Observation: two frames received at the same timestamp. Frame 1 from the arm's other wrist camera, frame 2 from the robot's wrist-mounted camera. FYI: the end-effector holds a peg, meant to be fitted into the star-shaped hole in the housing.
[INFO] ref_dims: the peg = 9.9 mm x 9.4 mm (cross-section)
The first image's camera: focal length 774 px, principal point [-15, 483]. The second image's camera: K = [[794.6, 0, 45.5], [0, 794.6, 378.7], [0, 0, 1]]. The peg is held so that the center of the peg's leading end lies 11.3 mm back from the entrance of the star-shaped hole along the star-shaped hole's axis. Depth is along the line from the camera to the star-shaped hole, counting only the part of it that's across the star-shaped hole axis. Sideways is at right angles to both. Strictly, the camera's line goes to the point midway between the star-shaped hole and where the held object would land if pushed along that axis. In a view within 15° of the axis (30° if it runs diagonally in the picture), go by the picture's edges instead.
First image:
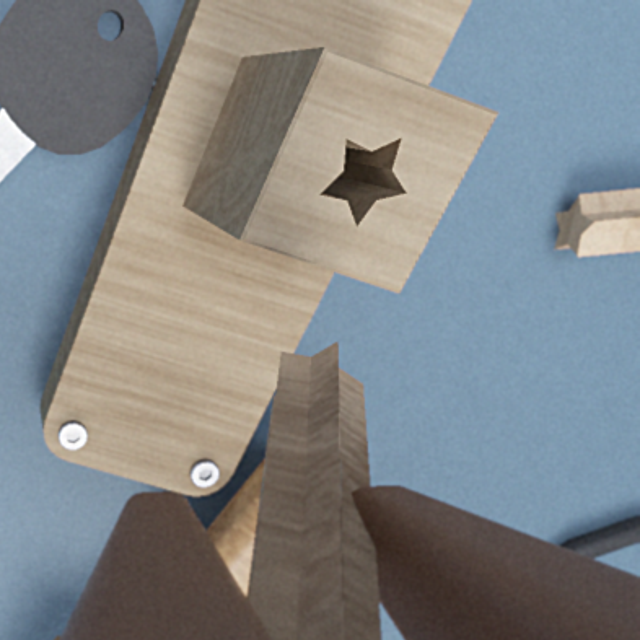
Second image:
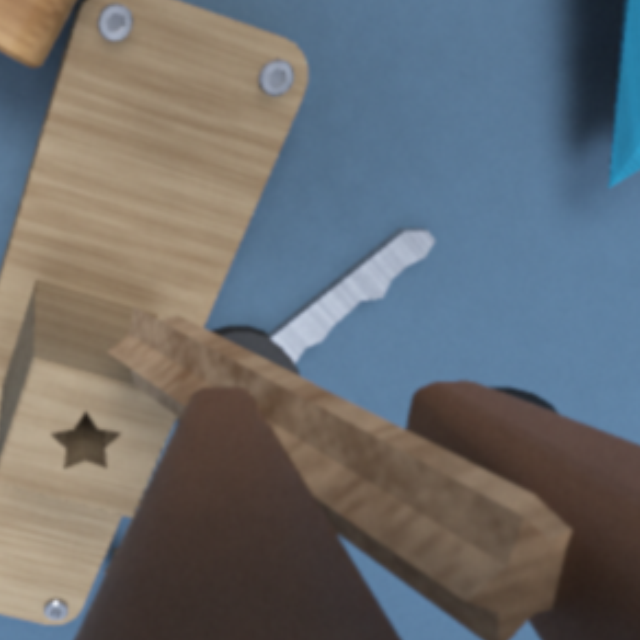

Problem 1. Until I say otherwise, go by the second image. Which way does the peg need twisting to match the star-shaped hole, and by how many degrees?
Clockwise, 19°
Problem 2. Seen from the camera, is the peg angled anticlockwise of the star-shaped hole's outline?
Yes
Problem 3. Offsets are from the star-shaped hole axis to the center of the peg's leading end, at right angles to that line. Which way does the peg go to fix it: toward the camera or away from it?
Away from the camera, 19.3 mm.
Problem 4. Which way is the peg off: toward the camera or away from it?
Toward the camera, 19.3 mm.
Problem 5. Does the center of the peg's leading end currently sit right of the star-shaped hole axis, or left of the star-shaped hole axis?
right
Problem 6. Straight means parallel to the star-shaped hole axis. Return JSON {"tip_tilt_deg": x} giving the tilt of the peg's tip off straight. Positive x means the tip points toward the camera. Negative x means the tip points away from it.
{"tip_tilt_deg": -3}
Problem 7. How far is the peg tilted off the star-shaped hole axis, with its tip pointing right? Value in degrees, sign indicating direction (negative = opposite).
-21
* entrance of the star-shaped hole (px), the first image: [366, 178]
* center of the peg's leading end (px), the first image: [314, 379]
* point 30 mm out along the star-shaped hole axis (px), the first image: [524, 216]
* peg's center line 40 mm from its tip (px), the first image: [305, 599]
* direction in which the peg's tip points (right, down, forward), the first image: [0.35, -0.53, 0.78]
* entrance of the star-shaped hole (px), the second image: [85, 443]
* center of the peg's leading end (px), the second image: [146, 344]
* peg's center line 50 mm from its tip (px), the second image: [508, 566]
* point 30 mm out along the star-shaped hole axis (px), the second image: [97, 587]
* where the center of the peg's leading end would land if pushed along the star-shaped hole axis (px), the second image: [137, 309]
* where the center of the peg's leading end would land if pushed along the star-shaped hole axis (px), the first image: [281, 349]
